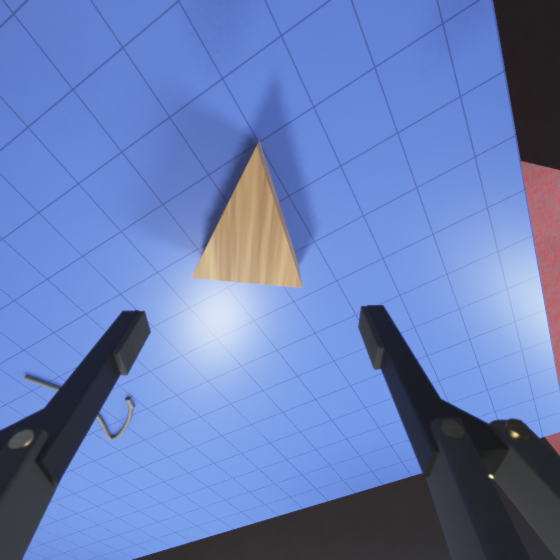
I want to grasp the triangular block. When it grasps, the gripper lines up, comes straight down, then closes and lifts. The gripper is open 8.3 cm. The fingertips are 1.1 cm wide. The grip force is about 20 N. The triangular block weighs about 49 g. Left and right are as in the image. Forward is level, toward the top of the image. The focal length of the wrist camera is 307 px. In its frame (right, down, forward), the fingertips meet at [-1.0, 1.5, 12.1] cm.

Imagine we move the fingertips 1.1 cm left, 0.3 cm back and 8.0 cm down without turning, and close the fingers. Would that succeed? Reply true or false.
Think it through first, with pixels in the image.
Open fingertips: [178, 246] and [311, 243]
Their height above the table: 1.7 cm
Way in: clear.
The fingers overlap it by 1.3 cm from their tips.
Width at the pads: 5.6 cm
Once gripped, the pads press on it about 25° from head-on.
Weight: about 49 g
Center of mass: [251, 234], 0.7 cm horizontally from the middle of where it's gripped
The pads can hold that.
Answer: true
